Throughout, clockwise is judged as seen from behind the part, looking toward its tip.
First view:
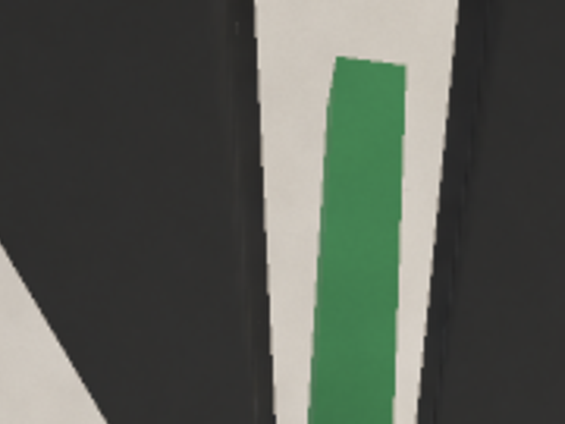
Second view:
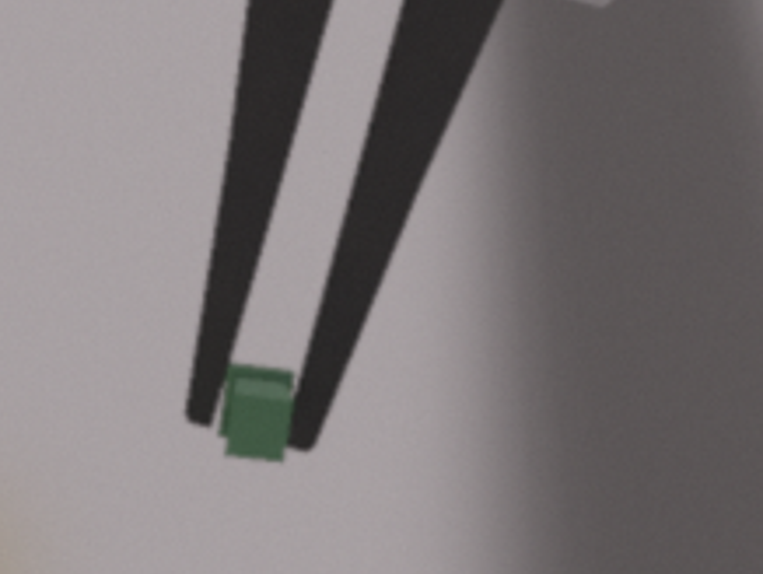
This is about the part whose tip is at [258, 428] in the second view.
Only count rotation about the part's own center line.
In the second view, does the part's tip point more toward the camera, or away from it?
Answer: toward
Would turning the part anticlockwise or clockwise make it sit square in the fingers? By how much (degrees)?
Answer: anticlockwise, 7°
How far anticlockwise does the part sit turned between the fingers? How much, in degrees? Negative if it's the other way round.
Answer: -7
